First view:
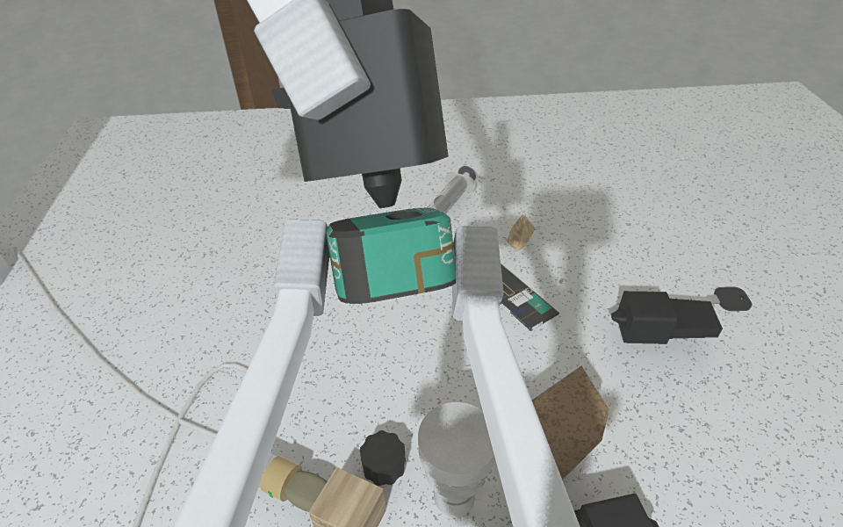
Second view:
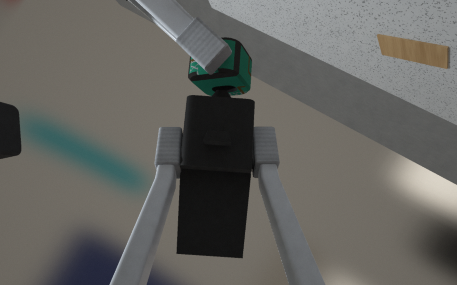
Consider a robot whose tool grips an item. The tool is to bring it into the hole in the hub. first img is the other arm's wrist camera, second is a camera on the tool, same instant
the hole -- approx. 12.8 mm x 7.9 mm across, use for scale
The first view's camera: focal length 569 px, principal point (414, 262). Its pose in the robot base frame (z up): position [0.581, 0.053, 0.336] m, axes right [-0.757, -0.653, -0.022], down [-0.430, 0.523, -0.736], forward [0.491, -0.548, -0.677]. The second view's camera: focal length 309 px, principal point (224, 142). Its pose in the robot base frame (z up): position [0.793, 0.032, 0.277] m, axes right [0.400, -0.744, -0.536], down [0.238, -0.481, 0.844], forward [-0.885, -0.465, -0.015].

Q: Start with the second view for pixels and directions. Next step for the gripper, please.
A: Roll the item 24.3 degrees counterclockwise, as seen from its back end. Shift the item 1.2 mm right and 3.4 mm away from the camera. Then push it straight in.
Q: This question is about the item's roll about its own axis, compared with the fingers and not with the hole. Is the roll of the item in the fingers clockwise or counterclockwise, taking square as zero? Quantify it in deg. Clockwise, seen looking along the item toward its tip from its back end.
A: 0.0 degrees
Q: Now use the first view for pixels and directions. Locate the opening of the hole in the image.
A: (403, 215)
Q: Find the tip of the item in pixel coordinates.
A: (387, 206)
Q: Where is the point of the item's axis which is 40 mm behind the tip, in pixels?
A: (358, 28)
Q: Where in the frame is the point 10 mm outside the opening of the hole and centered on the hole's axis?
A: (398, 173)
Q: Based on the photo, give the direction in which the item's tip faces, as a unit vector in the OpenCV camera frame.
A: [0.15, 0.97, 0.20]
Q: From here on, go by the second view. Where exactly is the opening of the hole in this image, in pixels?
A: (224, 89)
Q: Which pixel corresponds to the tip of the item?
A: (221, 91)
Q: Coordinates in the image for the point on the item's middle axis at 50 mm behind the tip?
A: (214, 198)
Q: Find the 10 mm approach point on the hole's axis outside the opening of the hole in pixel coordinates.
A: (222, 108)
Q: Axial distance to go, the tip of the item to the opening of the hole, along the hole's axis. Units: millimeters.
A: 2.7 mm
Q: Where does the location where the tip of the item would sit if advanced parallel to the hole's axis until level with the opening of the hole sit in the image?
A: (222, 86)
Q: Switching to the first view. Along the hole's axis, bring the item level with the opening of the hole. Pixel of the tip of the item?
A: (388, 217)
